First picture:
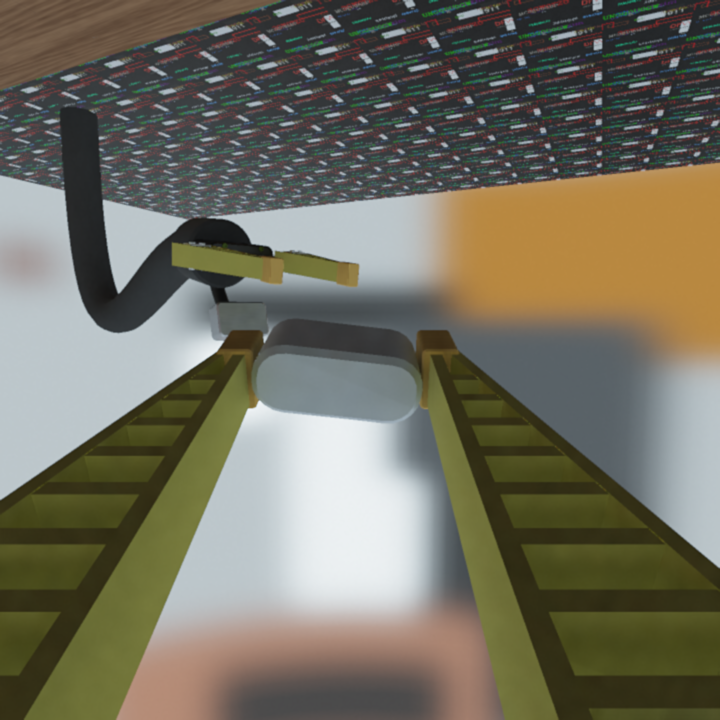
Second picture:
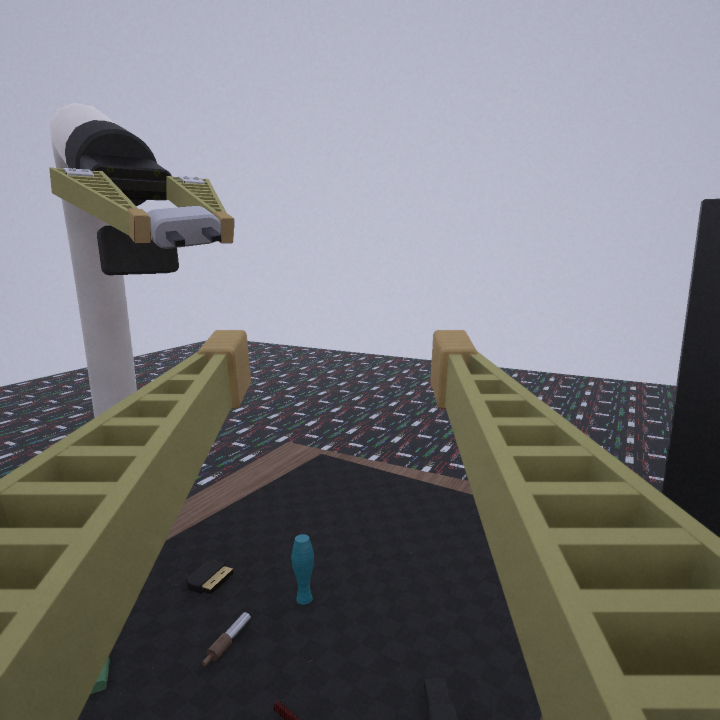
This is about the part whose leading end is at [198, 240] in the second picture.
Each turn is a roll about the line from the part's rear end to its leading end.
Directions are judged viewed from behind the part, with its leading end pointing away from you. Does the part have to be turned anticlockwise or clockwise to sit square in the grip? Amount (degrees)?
6.8 deg anticlockwise
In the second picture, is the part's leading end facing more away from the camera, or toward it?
Toward
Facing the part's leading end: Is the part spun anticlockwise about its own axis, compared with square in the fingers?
Yes
